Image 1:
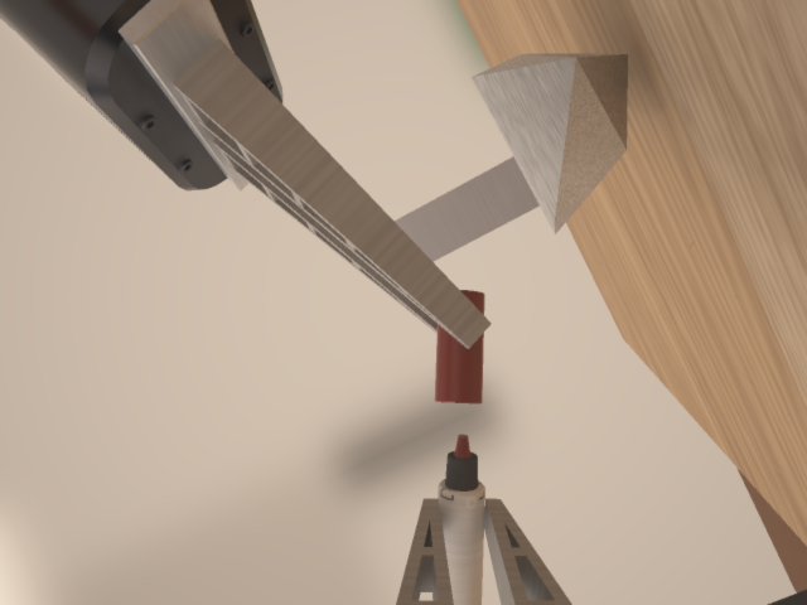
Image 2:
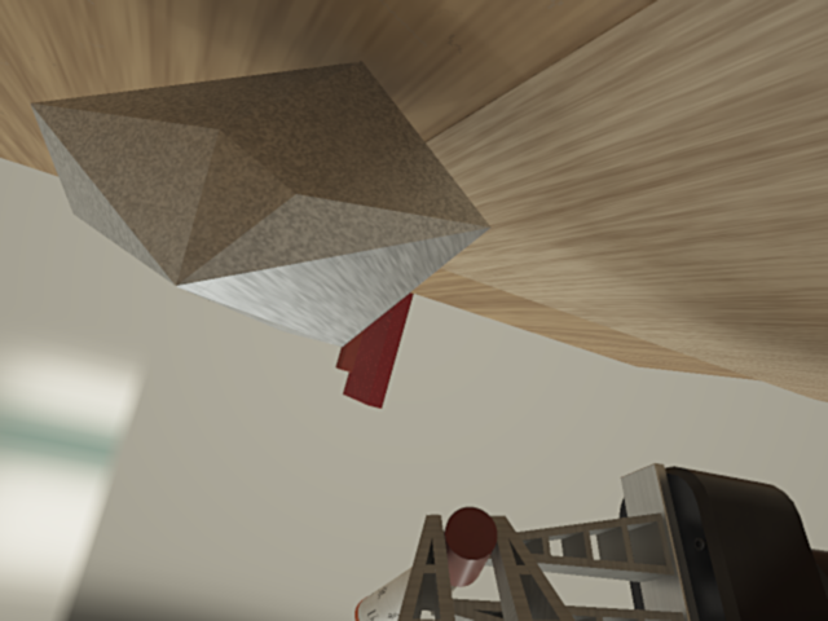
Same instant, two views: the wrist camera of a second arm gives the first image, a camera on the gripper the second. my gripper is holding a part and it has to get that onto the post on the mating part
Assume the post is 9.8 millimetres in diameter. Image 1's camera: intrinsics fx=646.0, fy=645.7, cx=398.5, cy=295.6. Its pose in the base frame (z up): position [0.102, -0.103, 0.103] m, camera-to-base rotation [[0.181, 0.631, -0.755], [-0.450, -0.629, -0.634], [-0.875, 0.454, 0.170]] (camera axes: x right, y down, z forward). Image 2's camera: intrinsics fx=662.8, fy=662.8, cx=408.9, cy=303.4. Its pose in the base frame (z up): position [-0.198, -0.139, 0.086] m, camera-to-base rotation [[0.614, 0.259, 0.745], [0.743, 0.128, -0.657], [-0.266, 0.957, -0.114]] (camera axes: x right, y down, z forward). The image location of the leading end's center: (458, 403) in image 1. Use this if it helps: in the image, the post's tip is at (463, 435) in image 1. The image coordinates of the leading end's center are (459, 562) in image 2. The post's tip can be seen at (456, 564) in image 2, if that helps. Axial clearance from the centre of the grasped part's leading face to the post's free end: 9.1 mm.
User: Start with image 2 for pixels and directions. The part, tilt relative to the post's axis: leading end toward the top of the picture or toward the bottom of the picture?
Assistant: Down
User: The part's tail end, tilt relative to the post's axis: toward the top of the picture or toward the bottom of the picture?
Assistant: Up
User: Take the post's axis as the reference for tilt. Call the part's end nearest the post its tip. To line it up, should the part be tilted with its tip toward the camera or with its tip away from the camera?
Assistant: Tilt it 12° with its tip toward the camera.
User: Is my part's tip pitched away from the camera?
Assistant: Yes.
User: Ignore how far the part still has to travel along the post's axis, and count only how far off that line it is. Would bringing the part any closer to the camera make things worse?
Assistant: Yes
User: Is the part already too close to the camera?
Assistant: Yes
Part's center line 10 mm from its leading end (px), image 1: (459, 368)
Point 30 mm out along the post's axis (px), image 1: (465, 333)
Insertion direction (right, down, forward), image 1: [-0.02, 1.00, 0.10]
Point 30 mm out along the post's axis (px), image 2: (493, 543)
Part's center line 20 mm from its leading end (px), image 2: (466, 545)
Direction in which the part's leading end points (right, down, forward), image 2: [-0.04, 0.57, 0.82]
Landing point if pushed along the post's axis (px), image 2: (448, 568)
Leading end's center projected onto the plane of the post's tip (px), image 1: (457, 433)
